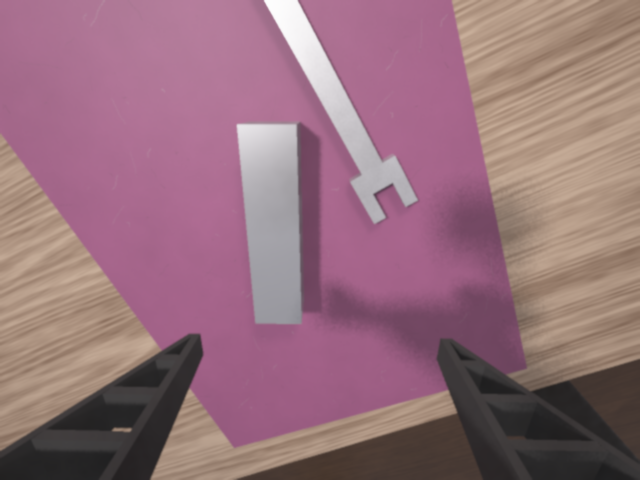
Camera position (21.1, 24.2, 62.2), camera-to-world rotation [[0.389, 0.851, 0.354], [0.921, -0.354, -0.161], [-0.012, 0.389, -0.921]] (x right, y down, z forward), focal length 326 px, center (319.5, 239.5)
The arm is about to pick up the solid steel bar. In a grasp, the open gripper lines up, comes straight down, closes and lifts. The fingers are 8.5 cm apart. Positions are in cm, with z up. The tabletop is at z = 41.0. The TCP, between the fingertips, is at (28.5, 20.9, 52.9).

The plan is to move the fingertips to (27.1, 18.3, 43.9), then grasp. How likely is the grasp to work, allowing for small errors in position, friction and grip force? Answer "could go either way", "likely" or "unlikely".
could go either way

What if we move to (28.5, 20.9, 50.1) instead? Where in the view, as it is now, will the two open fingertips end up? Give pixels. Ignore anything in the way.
(223, 301) and (418, 305)

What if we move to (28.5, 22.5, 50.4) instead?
(253, 293) and (455, 297)

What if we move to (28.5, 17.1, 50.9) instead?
(141, 340) and (337, 343)

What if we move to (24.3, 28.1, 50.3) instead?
(339, 143) and (581, 147)

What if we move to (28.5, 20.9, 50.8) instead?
(219, 310) and (422, 314)

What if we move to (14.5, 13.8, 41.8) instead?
(30, 60) and (182, 63)
